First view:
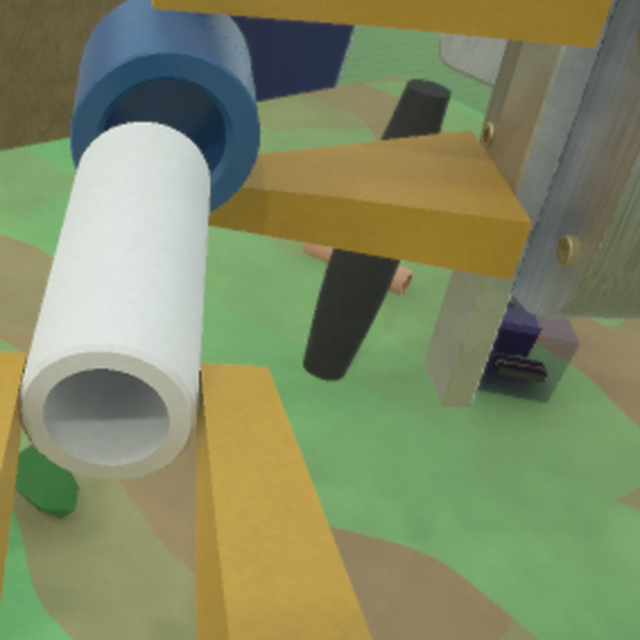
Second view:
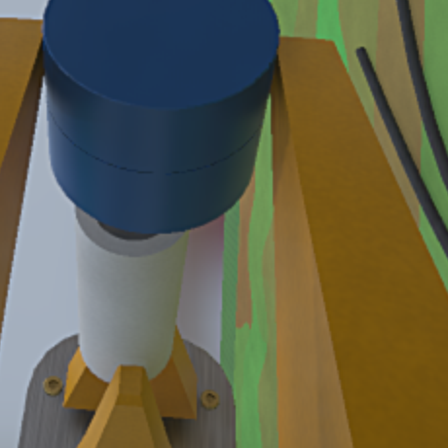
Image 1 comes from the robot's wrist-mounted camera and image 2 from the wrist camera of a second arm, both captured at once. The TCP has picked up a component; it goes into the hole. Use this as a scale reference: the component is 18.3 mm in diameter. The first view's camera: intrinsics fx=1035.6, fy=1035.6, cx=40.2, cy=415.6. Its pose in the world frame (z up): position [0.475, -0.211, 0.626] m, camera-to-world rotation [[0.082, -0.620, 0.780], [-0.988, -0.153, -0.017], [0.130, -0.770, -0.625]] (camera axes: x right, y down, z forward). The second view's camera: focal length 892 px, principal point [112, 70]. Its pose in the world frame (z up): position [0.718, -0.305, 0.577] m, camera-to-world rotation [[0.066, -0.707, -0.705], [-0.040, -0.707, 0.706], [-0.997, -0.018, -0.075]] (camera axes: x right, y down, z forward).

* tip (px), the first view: [142, 185]
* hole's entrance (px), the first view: [164, 143]
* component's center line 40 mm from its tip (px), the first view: [114, 365]
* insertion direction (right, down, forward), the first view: [0.09, -0.66, 0.75]
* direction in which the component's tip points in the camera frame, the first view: [0.15, -0.65, 0.74]
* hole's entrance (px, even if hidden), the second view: [151, 150]
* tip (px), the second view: [133, 204]
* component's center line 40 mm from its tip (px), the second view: [127, 320]
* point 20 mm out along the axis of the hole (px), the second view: [145, 233]
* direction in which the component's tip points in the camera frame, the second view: [0.01, -0.66, -0.75]
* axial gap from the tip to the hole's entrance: 17.1 mm
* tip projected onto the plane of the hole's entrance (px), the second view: [137, 132]
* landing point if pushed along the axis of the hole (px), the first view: [144, 128]
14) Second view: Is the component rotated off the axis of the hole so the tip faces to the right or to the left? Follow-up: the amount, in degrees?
right, 0.2°
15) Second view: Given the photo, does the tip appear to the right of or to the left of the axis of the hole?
left
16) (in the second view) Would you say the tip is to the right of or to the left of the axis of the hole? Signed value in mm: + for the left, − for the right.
2.2
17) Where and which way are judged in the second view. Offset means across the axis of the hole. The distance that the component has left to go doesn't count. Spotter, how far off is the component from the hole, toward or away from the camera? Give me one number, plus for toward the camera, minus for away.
-3.2 mm
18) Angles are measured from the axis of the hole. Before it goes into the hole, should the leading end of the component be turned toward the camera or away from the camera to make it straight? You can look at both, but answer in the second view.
away
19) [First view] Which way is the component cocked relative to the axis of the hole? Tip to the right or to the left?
right
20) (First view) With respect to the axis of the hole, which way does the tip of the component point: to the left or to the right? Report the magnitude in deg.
right, 3.5°
